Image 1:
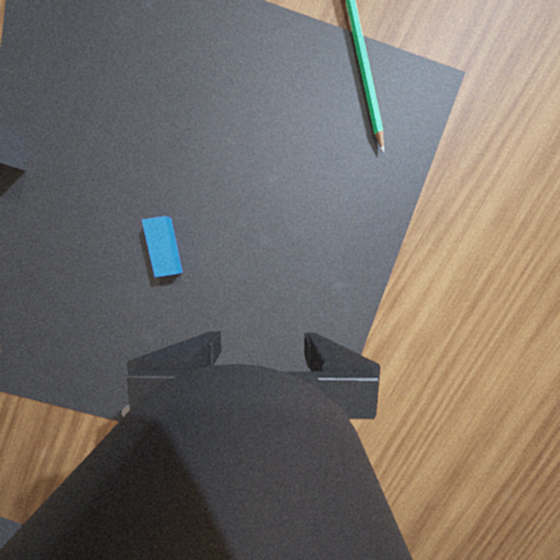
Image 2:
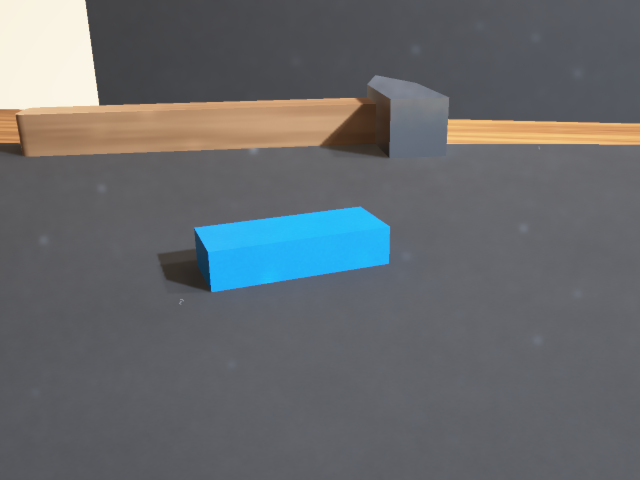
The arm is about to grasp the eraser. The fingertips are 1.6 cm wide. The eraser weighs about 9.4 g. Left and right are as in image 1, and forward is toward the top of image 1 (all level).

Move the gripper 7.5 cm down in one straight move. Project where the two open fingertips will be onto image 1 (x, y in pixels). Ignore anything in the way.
(239, 311) and (295, 312)

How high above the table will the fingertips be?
-1.4 cm

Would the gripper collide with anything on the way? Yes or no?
Yes
